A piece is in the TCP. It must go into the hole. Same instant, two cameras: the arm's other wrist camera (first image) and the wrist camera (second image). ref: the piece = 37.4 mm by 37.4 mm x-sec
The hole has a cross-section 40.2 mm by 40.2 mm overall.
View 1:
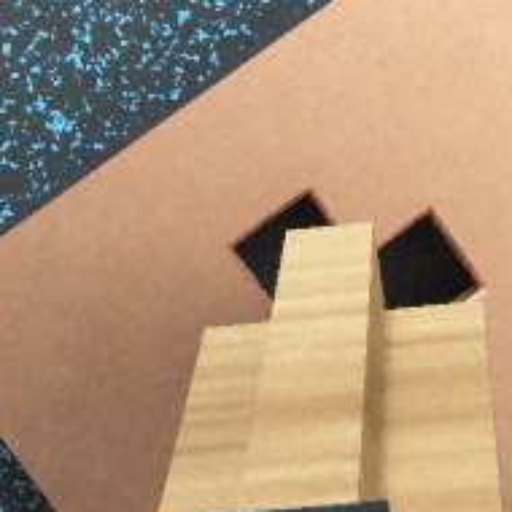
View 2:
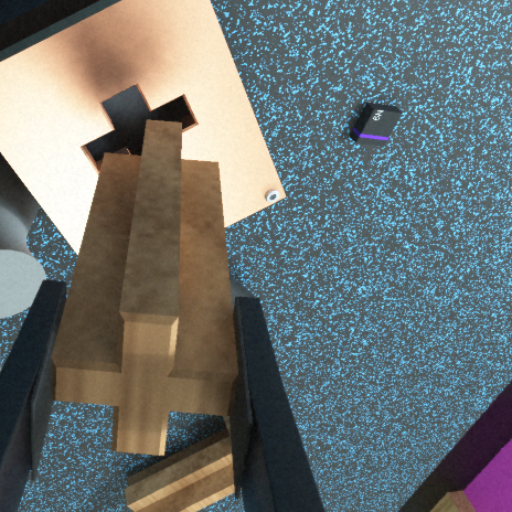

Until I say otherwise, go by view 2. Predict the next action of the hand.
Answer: Tilt the piece's tail end 13.4° right and 16.1° away from the camera, pivoting on its tip. Twist it 27.4° counterclockwise, as seen from its tail end. Shift the piece 1.4 mm left and 1.1 mm away from the camera. Then guide it straight in.
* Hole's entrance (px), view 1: [347, 328]
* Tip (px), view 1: [348, 347]
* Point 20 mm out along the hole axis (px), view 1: [358, 348]
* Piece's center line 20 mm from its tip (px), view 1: [342, 424]
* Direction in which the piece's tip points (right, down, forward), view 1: [0.05, -0.39, 0.92]
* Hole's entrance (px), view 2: [140, 135]
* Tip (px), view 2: [160, 170]
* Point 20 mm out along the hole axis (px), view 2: [155, 168]
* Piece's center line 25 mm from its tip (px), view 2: [157, 211]
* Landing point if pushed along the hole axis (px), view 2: [142, 131]
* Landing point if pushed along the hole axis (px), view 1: [336, 324]
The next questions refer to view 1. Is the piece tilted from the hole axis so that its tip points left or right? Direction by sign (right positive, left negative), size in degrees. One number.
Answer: 6.2
